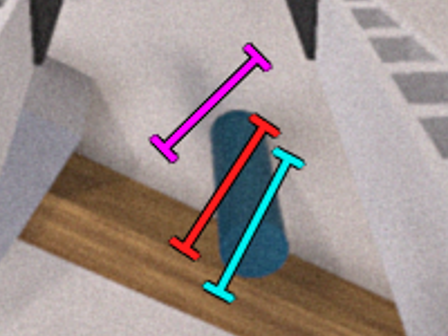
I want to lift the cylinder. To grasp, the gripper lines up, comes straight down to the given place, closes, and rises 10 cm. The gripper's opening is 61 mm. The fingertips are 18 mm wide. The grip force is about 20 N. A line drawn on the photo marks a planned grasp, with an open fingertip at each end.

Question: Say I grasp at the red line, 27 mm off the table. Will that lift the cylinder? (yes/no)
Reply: yes
